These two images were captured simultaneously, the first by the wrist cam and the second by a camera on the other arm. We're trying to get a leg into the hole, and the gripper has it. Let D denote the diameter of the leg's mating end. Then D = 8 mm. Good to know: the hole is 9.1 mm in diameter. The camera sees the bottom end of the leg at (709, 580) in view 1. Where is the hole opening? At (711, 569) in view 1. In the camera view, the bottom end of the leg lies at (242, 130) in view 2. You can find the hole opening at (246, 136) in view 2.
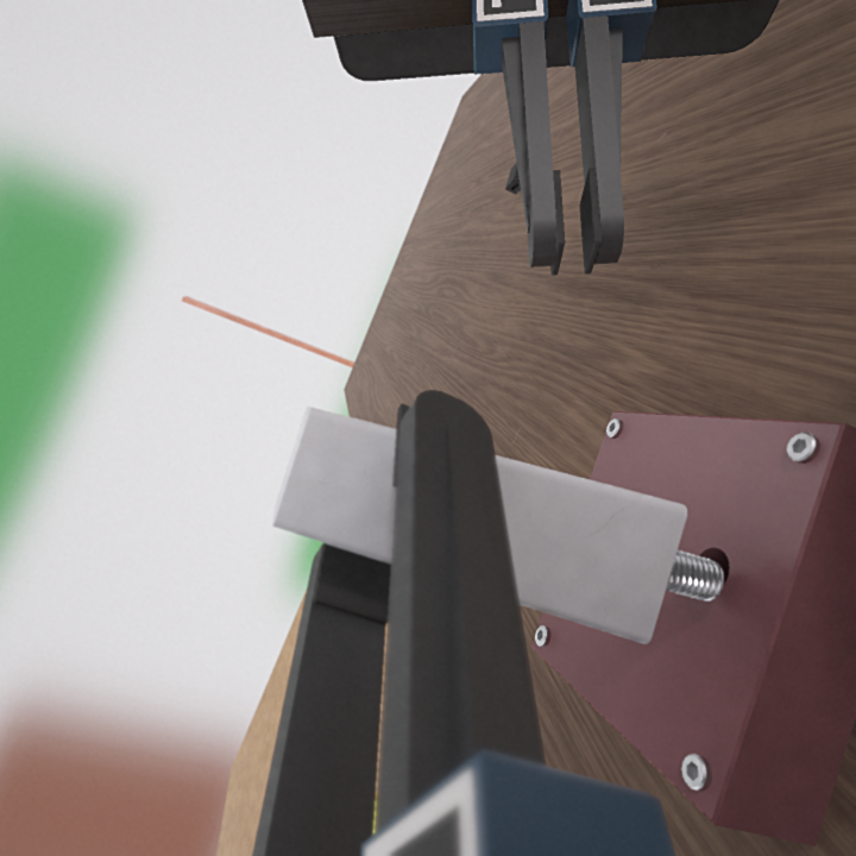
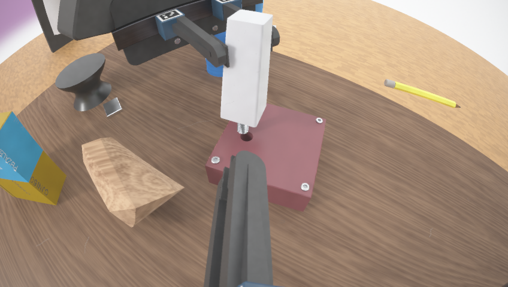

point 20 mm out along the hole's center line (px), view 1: (629, 540)
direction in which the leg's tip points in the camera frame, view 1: [0.93, 0.30, 0.23]
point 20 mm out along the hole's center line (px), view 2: (247, 116)
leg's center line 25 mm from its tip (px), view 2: (244, 103)
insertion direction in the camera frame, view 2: [-0.03, 0.62, 0.78]
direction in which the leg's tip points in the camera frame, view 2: [-0.08, 0.65, 0.76]
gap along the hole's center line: 3 mm
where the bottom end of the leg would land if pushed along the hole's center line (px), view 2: (242, 133)
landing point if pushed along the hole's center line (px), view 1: (721, 585)

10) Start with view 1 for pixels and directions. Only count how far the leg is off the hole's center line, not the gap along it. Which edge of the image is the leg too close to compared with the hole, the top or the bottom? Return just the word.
bottom

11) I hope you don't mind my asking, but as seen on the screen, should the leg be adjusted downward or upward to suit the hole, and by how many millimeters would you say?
Upward, 2 mm

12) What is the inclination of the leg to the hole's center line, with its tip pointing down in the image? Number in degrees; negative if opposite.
-3

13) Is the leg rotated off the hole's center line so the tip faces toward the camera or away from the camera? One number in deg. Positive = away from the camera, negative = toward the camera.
-2

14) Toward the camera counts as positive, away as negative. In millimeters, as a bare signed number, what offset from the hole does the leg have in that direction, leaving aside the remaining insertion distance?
4

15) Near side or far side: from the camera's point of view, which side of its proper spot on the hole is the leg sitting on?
Near side

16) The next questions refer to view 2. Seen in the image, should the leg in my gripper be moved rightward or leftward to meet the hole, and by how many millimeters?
Rightward, 3 mm

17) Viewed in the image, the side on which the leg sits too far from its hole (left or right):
Left
